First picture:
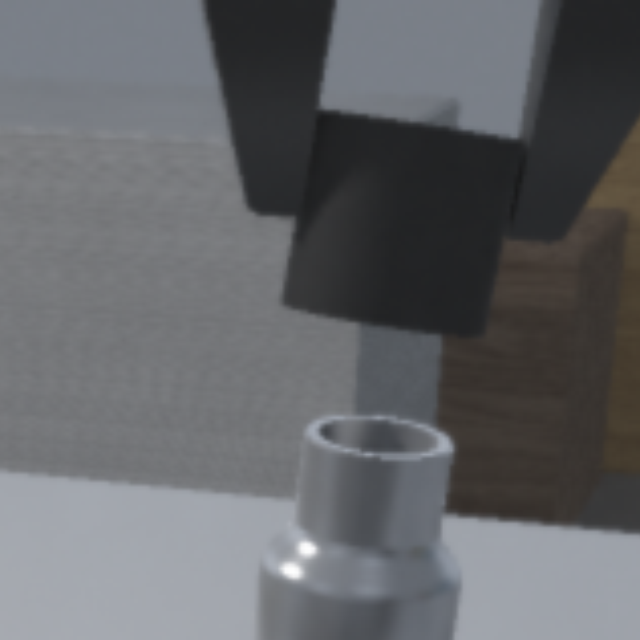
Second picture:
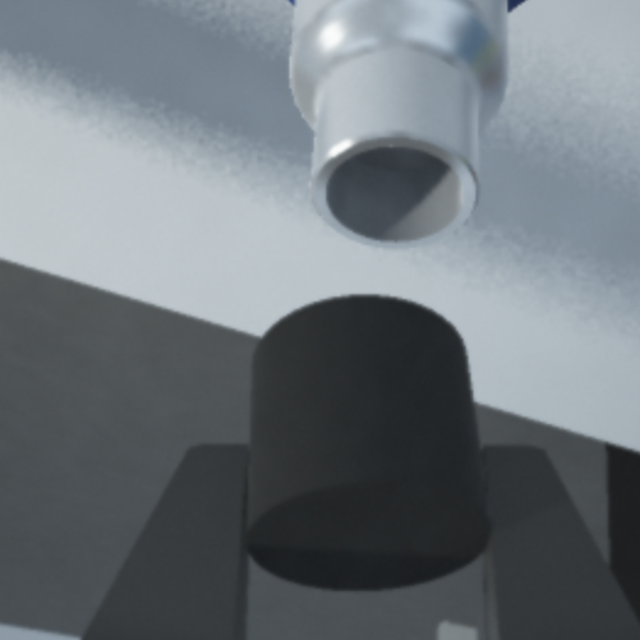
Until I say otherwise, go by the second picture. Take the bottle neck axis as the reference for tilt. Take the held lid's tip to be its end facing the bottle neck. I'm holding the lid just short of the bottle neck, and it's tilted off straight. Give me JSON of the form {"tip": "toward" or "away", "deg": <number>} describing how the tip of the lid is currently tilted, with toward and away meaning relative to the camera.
{"tip": "away", "deg": 10}
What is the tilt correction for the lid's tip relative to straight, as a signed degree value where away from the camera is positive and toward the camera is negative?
-10°
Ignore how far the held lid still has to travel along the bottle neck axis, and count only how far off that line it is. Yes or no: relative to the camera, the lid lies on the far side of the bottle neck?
Yes
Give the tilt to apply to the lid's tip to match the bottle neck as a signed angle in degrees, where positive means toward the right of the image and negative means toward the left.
+5°
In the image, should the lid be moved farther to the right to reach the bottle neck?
Yes
